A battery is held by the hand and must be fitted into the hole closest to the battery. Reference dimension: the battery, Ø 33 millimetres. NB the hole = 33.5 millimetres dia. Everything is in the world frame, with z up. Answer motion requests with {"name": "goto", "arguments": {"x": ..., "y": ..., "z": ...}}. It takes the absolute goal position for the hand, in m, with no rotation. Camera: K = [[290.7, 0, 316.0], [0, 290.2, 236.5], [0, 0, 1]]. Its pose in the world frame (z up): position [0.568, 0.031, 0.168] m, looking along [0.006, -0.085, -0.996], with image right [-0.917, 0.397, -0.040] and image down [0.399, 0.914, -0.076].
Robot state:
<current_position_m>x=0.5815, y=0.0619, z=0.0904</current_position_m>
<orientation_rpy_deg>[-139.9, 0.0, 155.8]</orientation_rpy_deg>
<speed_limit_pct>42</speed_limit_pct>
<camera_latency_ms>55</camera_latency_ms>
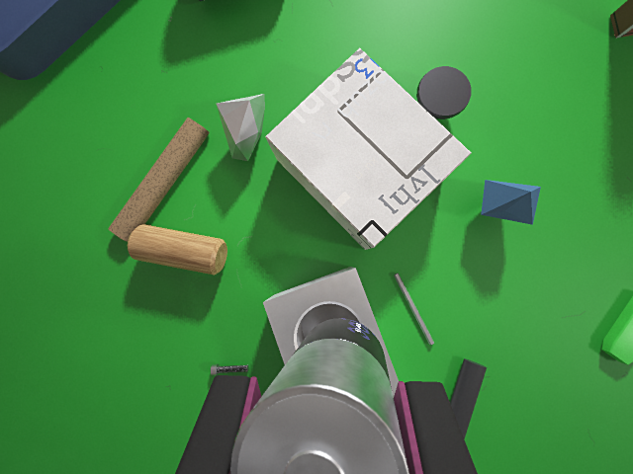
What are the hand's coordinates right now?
x=0.5815, y=0.0619, z=0.0904
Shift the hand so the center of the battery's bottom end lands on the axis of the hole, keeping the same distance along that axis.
{"name": "goto", "arguments": {"x": 0.5855, "y": 0.0601, "z": 0.0904}}
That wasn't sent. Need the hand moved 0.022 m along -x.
{"name": "goto", "arguments": {"x": 0.5595, "y": 0.0619, "z": 0.0904}}
